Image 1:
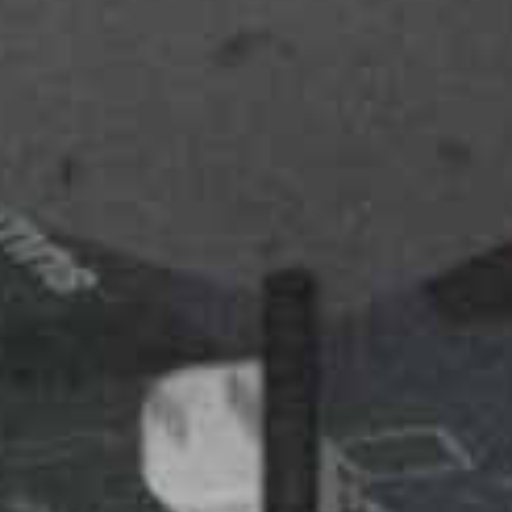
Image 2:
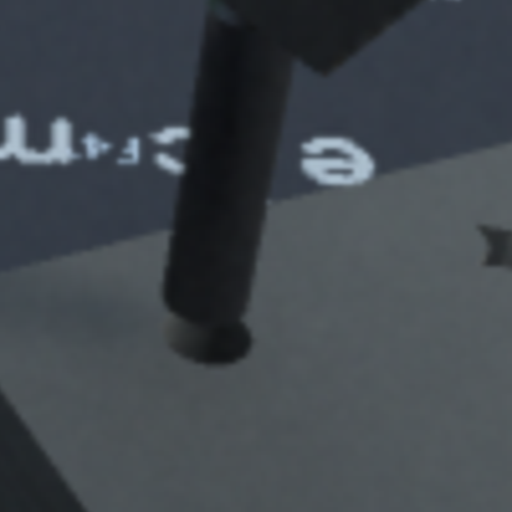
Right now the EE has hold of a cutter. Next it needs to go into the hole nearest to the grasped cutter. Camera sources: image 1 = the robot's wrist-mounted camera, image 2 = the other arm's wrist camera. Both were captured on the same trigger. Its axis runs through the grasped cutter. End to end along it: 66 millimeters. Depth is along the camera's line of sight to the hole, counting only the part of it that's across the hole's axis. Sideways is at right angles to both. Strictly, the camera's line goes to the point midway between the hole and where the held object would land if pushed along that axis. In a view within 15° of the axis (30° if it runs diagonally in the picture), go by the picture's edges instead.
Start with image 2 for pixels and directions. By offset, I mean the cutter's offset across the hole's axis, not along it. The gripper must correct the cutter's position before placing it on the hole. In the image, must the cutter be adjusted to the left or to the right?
To the right

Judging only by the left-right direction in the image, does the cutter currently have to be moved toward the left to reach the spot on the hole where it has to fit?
No
